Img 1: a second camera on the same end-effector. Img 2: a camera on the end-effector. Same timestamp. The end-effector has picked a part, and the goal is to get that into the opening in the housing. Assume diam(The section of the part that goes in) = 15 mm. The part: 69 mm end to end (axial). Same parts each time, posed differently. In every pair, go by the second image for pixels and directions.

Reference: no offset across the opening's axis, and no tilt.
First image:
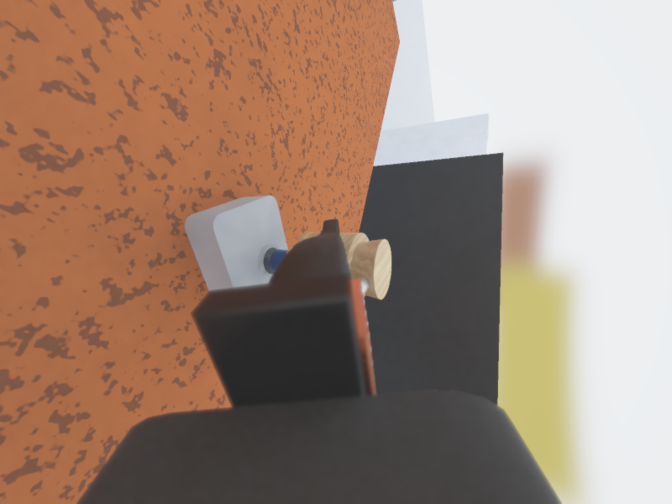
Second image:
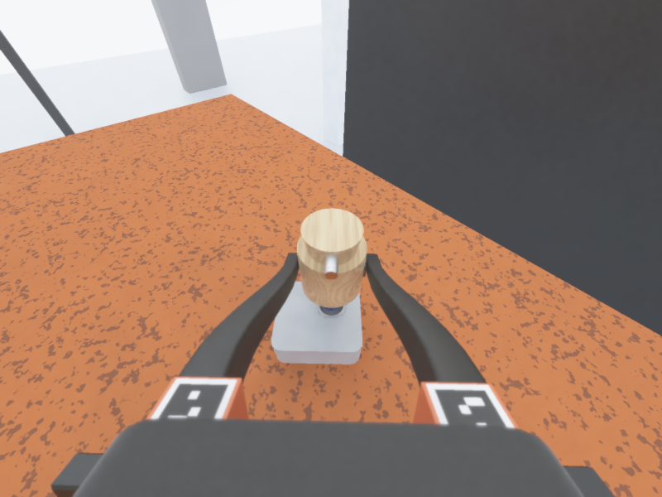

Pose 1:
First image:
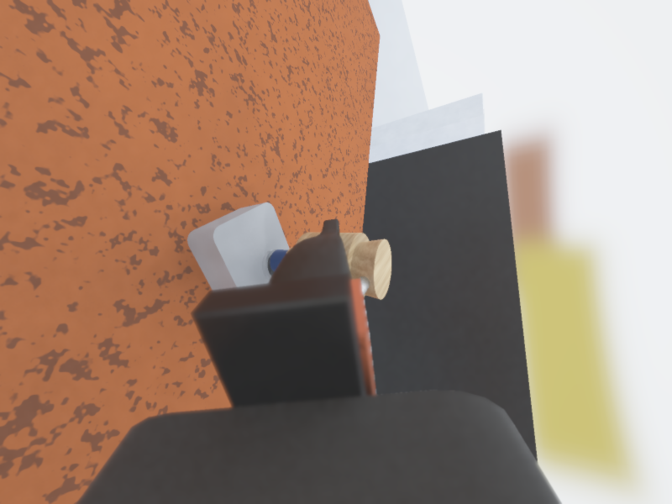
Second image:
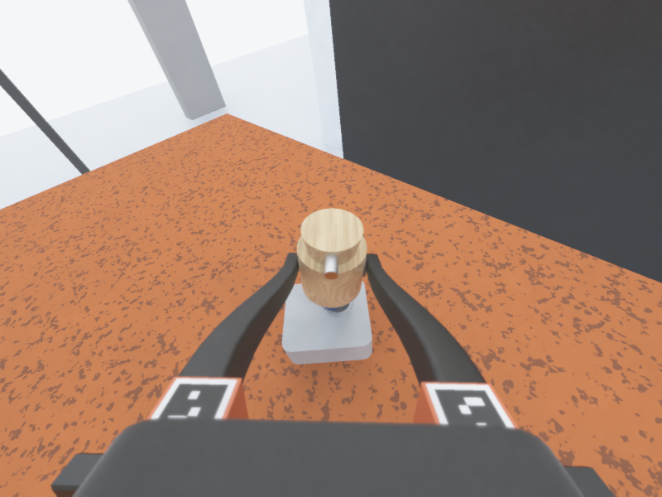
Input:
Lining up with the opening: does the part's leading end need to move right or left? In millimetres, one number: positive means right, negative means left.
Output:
4.3
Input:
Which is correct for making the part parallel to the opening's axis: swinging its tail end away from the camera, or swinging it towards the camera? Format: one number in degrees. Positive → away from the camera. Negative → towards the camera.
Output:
2
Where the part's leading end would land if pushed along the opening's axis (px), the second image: x=332, y=304

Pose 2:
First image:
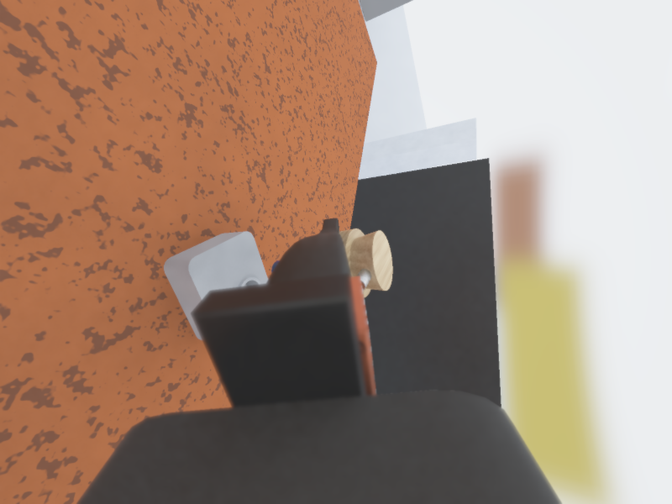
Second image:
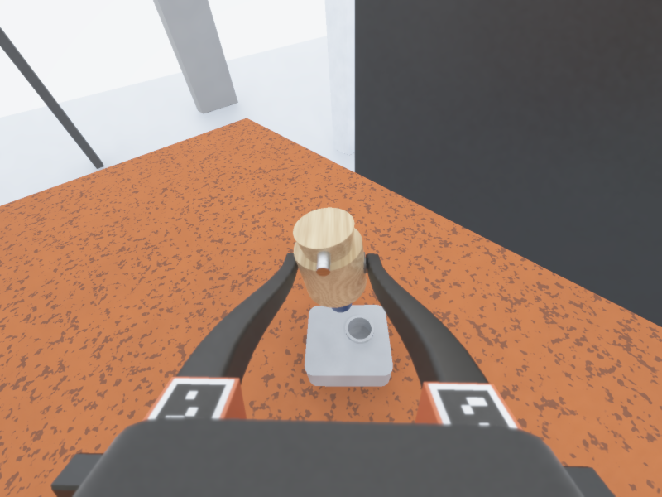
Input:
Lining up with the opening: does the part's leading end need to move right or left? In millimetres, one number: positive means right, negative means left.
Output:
12.5
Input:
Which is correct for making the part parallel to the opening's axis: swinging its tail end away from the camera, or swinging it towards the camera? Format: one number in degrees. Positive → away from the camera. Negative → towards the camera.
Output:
-1
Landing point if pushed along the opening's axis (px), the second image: x=342, y=320

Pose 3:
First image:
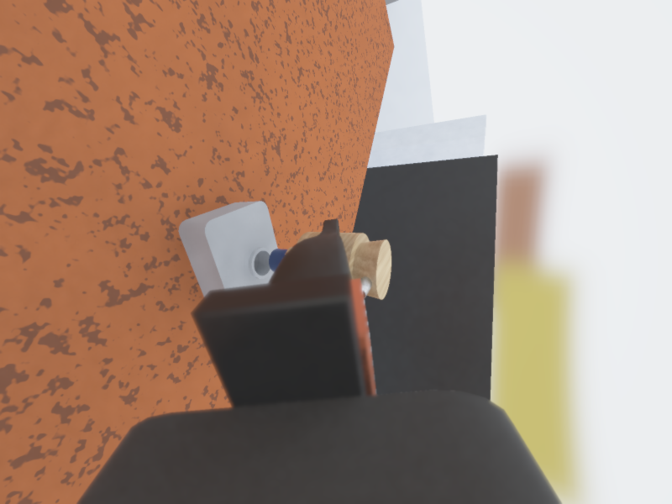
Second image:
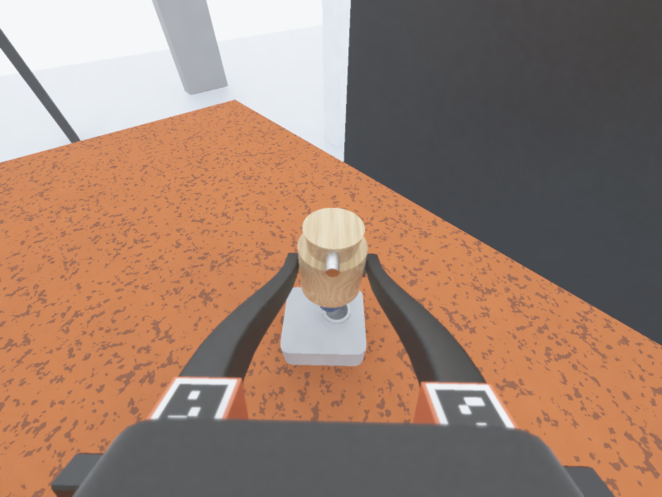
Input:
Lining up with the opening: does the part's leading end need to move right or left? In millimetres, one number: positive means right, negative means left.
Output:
5.0
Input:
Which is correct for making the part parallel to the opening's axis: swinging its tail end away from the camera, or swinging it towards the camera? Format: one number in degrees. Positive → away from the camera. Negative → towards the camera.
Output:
-2
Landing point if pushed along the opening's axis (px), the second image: x=329, y=314

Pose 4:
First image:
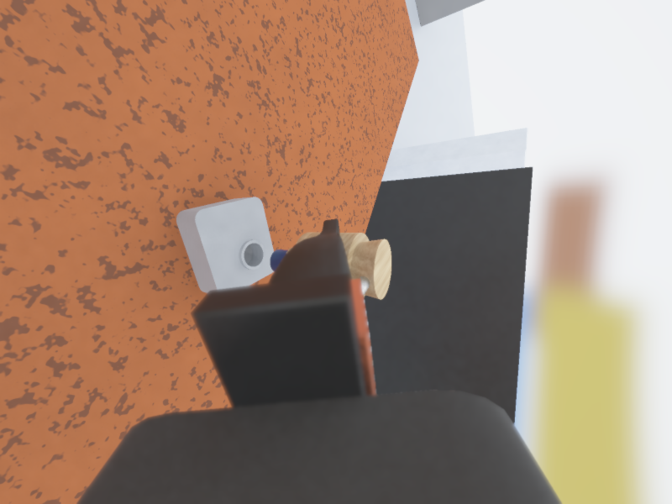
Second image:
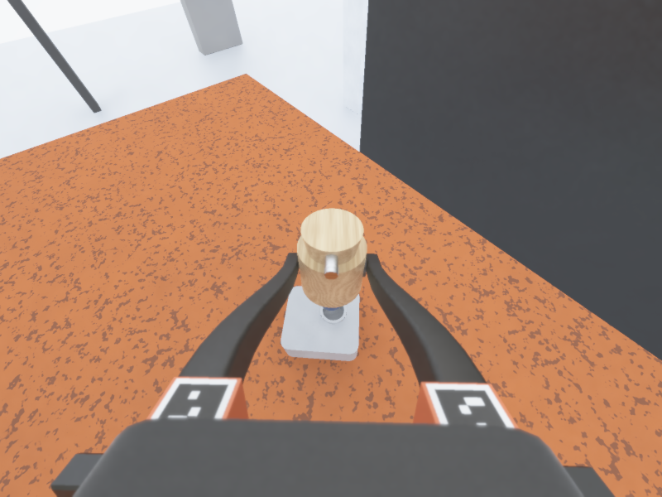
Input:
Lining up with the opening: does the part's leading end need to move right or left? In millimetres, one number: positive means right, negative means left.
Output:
1.0
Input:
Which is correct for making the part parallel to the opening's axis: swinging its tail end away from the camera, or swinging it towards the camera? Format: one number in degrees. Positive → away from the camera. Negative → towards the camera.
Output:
-7
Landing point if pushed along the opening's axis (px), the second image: x=332, y=317

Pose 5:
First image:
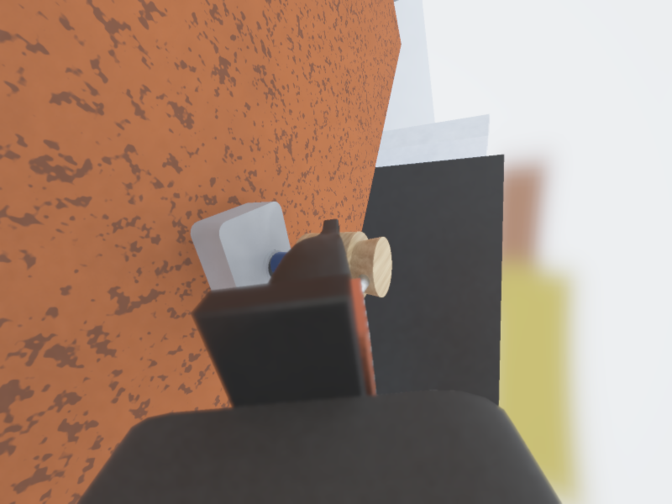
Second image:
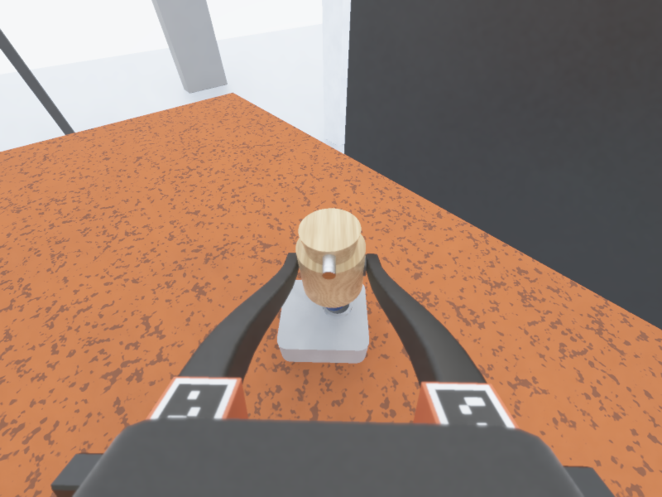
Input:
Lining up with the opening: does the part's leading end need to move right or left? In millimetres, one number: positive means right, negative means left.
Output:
2.2
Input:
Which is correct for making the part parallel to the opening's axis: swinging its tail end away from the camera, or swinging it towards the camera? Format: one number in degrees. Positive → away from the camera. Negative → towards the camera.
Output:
0
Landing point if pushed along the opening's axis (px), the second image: x=334, y=302
